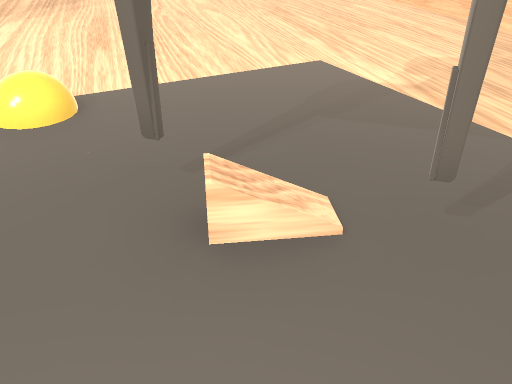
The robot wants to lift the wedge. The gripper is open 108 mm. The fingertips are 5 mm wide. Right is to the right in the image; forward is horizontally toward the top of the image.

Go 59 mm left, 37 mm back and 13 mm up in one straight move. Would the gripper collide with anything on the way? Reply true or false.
false
